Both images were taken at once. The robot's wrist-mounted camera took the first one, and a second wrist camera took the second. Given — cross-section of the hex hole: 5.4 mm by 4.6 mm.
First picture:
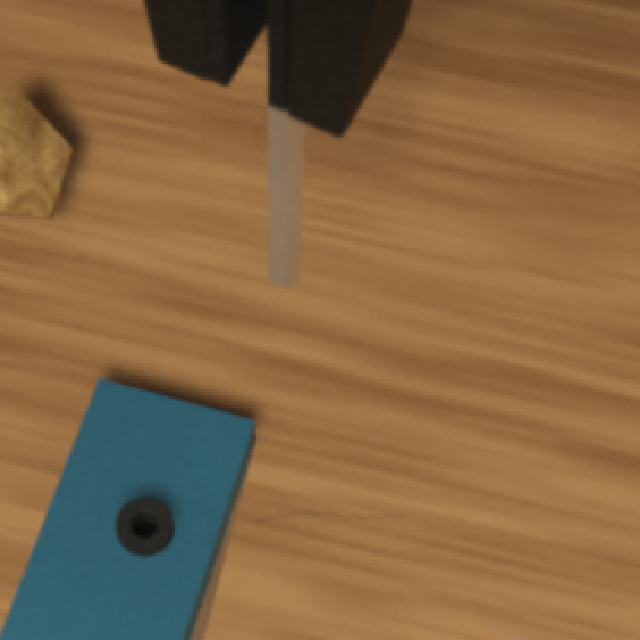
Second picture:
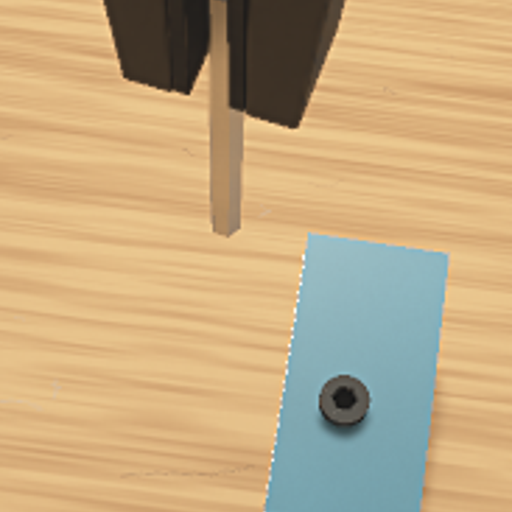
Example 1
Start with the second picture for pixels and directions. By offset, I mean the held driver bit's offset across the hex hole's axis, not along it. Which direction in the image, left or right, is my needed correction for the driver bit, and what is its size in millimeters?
Right, 24.5 mm
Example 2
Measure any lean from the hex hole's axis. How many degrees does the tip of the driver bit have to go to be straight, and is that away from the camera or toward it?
3°, toward the camera
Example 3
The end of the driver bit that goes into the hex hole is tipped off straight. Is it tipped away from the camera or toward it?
away
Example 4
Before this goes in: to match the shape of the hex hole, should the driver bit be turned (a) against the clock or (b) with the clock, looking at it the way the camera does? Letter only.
a
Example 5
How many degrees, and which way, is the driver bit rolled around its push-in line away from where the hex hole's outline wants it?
10° clockwise.
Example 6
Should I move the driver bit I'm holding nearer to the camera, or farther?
I should move it farther.
